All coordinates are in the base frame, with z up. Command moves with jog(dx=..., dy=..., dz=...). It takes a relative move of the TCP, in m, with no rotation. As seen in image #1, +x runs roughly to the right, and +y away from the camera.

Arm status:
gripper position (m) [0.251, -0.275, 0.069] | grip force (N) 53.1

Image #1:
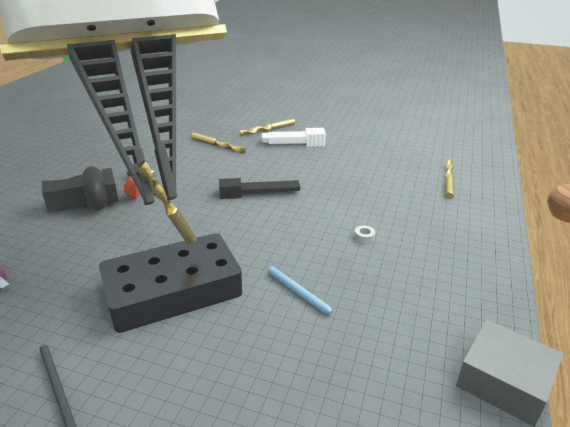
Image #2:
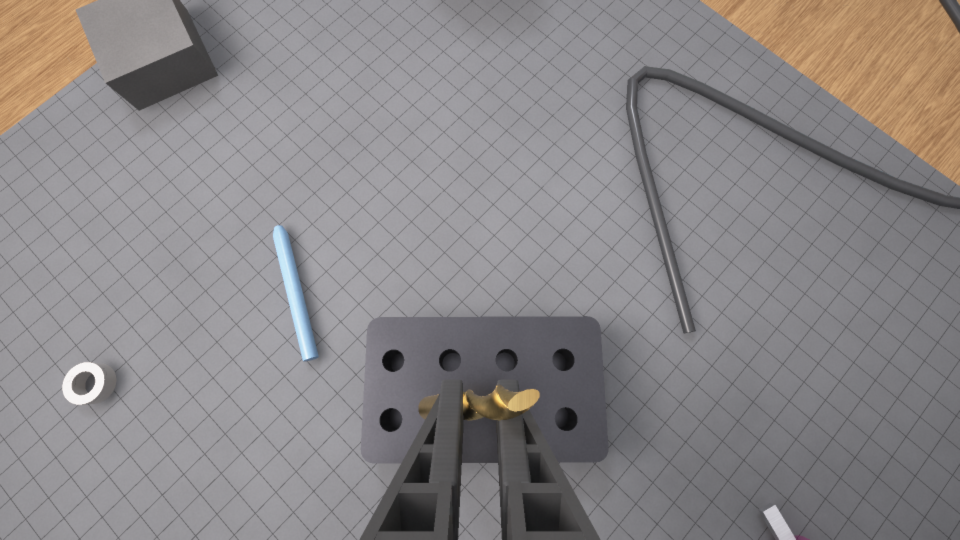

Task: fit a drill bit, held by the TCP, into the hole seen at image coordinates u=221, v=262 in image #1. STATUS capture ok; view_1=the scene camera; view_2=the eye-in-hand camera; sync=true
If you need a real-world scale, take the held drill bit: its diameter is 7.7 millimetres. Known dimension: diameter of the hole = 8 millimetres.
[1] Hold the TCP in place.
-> jog(dx=0.000, dy=0.000, dz=0.000)
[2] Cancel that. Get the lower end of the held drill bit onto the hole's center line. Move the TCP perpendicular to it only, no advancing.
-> jog(dx=0.019, dy=-0.010, dz=0.000)
